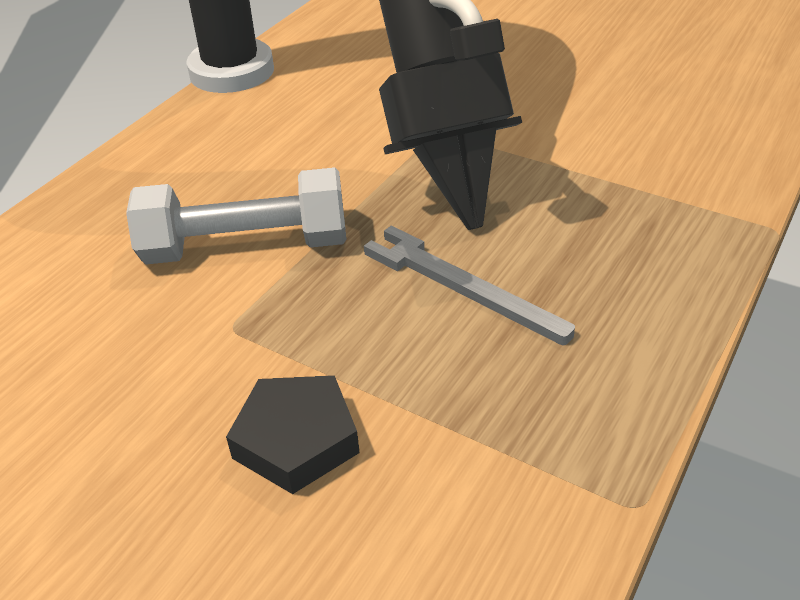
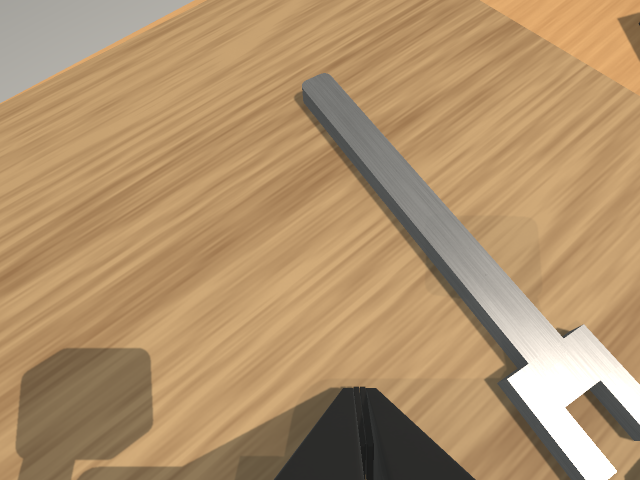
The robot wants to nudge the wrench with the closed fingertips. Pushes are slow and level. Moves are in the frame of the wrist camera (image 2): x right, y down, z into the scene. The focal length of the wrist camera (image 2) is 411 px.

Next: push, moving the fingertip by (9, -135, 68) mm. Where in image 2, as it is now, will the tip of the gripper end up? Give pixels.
(364, 68)

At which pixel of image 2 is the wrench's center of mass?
(447, 244)

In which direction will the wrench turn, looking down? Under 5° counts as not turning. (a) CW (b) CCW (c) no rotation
a
